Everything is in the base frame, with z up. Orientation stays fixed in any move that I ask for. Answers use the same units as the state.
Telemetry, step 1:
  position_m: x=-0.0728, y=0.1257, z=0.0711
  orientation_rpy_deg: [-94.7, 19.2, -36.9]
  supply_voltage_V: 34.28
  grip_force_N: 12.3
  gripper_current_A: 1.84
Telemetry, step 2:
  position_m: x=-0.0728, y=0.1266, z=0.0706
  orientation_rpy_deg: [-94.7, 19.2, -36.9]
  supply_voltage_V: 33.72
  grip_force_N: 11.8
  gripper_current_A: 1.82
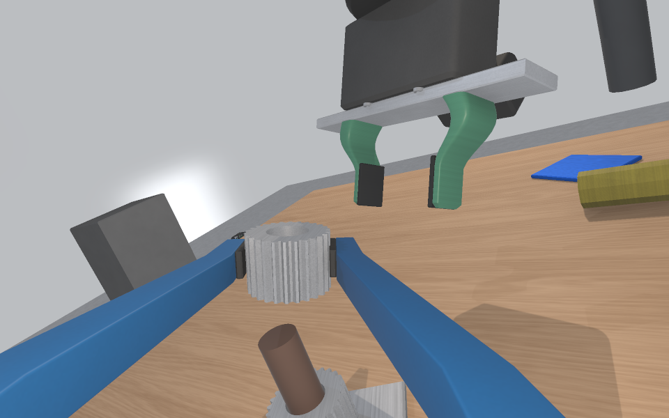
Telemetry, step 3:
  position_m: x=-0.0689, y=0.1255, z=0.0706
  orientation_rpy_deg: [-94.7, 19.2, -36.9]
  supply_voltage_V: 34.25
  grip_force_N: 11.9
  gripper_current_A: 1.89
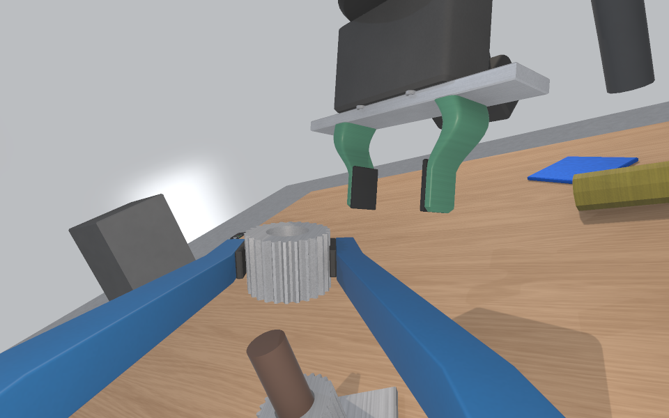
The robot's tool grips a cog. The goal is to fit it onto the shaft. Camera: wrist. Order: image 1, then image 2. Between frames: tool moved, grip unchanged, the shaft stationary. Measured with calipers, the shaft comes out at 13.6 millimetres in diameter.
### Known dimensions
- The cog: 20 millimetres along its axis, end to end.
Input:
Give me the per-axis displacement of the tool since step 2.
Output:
x=0.0039, y=-0.0011, z=0.0000
